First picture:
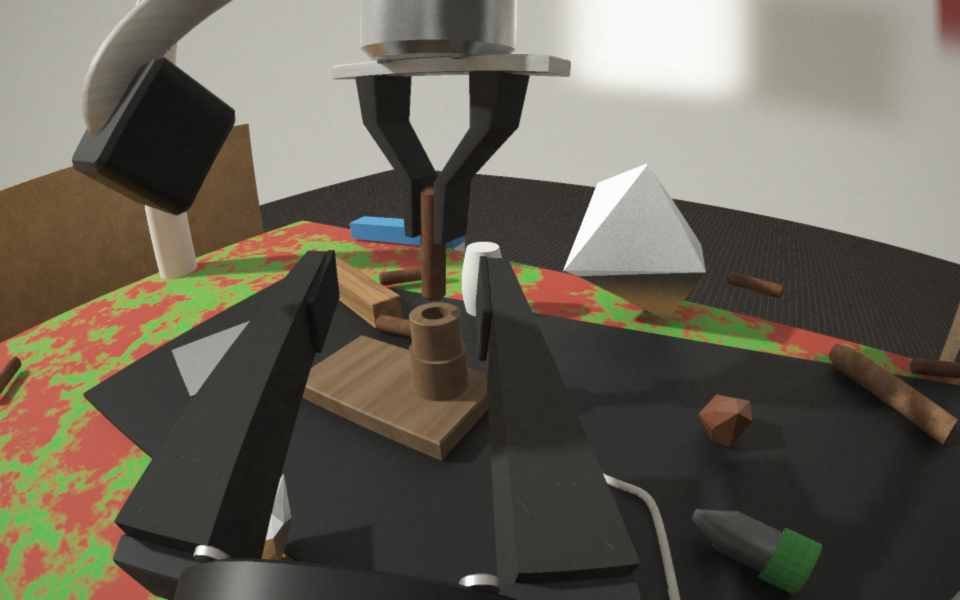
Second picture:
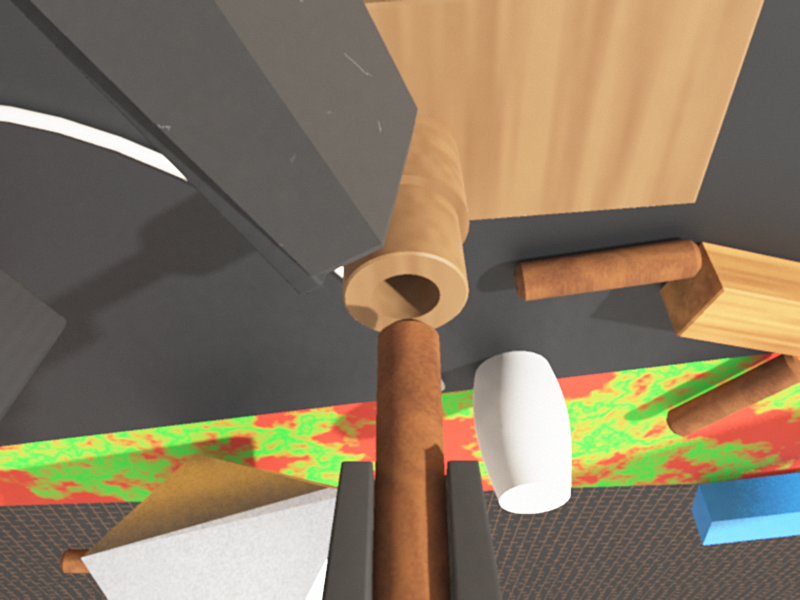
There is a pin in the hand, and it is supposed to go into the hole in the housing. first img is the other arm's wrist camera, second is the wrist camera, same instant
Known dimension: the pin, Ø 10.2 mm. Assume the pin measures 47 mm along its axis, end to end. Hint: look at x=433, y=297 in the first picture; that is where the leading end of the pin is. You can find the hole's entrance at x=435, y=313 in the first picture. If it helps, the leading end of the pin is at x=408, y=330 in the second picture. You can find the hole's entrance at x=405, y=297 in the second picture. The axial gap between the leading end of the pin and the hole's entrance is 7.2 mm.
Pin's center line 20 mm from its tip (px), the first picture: x=433, y=252
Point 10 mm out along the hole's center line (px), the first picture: x=433, y=291
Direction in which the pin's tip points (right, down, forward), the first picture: [-0.03, 0.91, 0.42]
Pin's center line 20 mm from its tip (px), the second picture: x=409, y=437
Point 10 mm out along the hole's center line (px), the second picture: x=408, y=343
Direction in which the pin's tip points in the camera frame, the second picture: [0.00, -0.78, 0.62]
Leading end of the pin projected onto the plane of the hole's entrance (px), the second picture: x=406, y=297
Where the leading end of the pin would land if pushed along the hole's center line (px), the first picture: x=435, y=312
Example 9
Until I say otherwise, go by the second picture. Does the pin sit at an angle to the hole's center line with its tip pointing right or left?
Right
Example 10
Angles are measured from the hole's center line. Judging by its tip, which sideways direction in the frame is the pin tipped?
Right
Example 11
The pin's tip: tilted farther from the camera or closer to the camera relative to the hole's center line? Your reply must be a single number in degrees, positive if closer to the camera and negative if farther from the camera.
2
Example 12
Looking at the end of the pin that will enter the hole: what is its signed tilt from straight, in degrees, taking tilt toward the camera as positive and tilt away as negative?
2°
